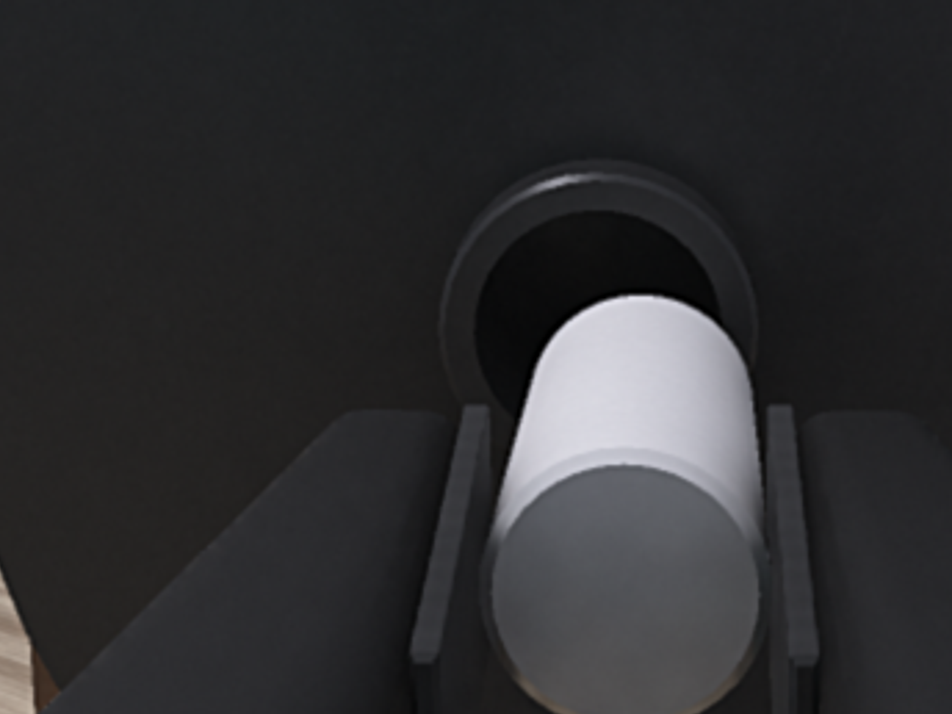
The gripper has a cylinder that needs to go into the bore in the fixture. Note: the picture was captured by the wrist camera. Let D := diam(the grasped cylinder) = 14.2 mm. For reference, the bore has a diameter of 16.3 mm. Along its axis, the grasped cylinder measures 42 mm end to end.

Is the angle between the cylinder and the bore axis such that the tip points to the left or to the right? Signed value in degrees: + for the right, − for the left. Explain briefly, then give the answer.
Tip at [641, 402]
30 mm back along its center line: [630, 528]
If it were straight, that would be at [638, 552]
The difference has a component of 7.6 px to the left
At about 19.02 px/mm, that's 7.6 / 19.02 = 0.4 mm
Its back end leans asin(0.4 / 30) = 1° that way, so its tip points to the right
Answer: +1
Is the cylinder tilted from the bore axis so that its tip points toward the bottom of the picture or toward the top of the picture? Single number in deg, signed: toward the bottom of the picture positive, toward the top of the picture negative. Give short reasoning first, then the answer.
Tip at [641, 402]
30 mm back along its center line: [630, 528]
If it were straight, that would be at [638, 552]
The difference has a component of 23.2 px toward the top of the picture
At about 18.2 px/mm, that's 23.2 / 18.2 = 1.3 mm
Its back end leans asin(1.3 / 30) = 2° that way, so its tip points toward the bottom of the picture
Answer: +2
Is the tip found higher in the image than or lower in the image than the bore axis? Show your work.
Tip at [641, 402], bore at [598, 332]
Gap along the axis ≈ 3.2 mm
Pushed straight in, it lands at [641, 389]
Its miss has a component of 56.9 px toward the bottom of the picture
Scale that way ≈ 14.82 px/mm
Offset = 56.9 / 14.82 = 3.8 mm
Answer: lower
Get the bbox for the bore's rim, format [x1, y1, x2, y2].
[474, 210, 721, 450]
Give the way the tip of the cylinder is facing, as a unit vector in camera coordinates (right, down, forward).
[0.05, -0.15, 0.99]
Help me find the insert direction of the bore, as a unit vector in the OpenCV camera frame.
[0.04, -0.19, 0.98]
